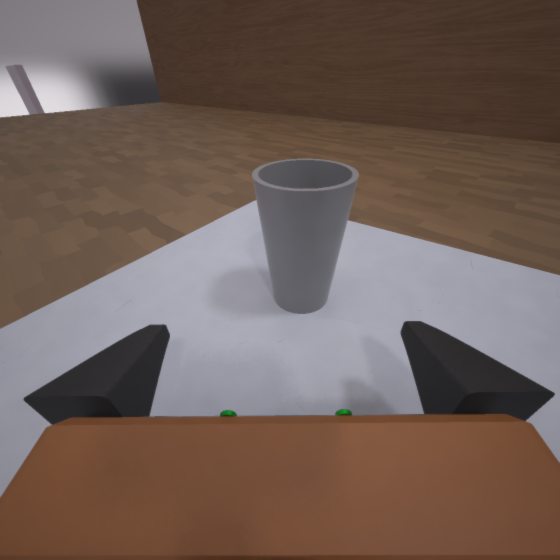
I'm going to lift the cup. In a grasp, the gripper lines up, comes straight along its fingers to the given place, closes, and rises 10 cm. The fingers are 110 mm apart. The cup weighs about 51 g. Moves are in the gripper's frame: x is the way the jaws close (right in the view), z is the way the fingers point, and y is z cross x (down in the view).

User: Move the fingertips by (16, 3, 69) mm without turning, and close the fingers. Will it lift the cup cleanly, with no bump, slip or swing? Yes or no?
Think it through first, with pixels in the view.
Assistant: Open fingertips: (226, 255) and (389, 252)
Their height above the table: 44 mm
Way in: clear.
The fingers overlap it by 18 mm from their tips.
Width at the pads: 48 mm
Once gripped, the pads press on it about 20° from head-on.
Weight: about 51 g
Center of mass: (302, 244)
The pads can hold that.
Answer: Yes

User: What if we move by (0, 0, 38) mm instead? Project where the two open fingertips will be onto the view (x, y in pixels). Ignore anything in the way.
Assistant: (189, 280) and (378, 277)

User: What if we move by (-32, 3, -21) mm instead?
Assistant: (76, 373) and (339, 370)

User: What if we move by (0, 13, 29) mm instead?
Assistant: (190, 307) and (378, 304)
